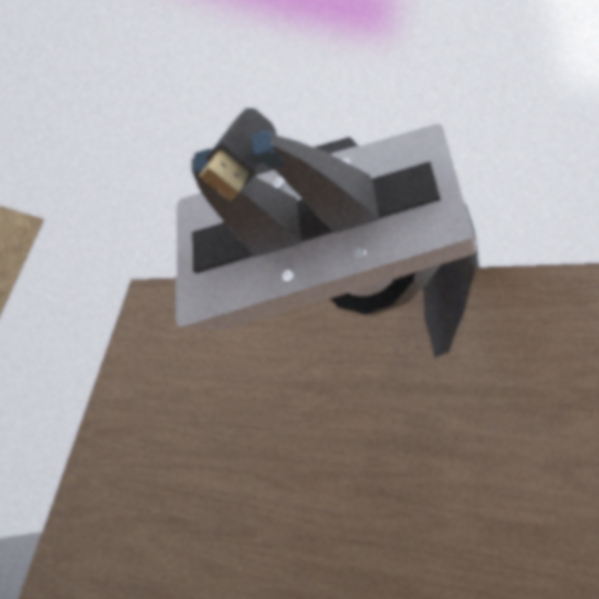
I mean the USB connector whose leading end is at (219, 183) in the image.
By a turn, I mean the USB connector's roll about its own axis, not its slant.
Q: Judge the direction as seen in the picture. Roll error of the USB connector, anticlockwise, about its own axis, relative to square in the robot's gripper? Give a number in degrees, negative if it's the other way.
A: +29

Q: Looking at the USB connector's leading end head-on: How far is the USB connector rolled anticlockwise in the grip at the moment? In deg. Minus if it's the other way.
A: +29

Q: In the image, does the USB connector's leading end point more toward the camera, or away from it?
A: Toward
